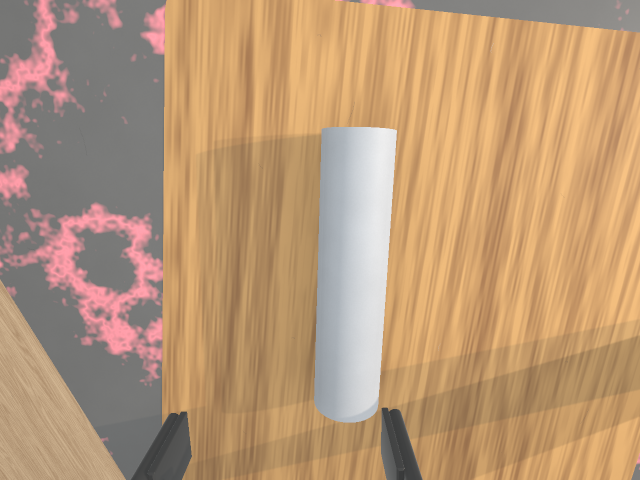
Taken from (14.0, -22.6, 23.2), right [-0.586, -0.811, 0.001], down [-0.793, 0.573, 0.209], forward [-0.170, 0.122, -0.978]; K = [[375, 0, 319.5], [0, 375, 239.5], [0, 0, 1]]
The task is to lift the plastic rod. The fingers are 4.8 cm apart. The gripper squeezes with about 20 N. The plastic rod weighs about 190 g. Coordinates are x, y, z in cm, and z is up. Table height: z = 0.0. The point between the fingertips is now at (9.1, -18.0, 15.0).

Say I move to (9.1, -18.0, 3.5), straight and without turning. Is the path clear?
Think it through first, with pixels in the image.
Path of the gripper's tip: (285, 431) to (304, 283)
Height above the table: 15.0 cm to 3.5 cm
After 11.1 cm, a finger hits the plastic rod at (354, 294).
Answer: No
